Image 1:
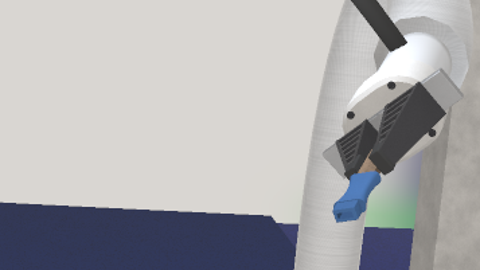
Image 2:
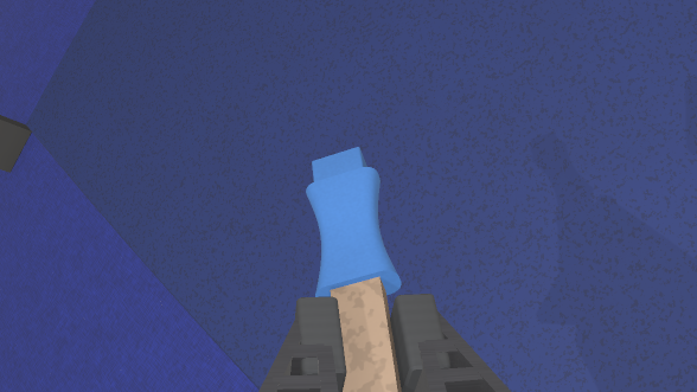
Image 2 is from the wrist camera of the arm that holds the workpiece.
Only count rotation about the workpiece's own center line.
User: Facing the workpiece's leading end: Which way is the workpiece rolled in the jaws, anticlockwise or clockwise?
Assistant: Clockwise
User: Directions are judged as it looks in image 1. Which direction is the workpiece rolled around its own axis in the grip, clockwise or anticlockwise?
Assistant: Clockwise
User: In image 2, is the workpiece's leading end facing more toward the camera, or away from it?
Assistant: Away
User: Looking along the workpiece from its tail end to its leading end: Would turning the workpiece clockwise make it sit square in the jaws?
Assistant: Yes
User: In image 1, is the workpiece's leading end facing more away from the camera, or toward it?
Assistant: Toward
